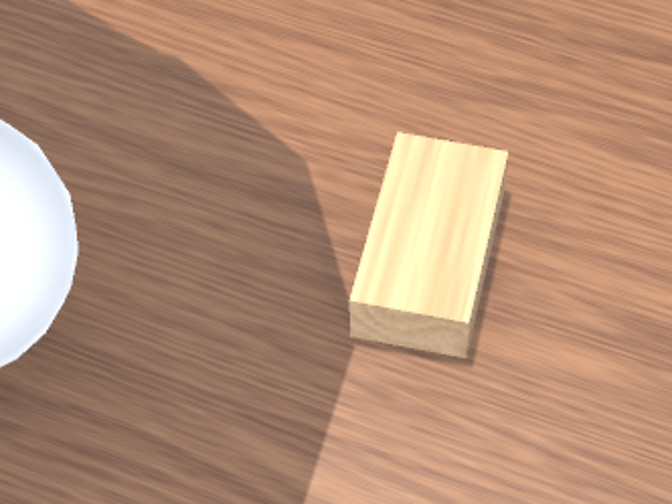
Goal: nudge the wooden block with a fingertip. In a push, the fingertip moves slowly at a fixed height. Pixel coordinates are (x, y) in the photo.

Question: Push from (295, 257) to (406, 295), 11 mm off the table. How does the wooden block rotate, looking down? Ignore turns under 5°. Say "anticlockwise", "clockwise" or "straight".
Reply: anticlockwise
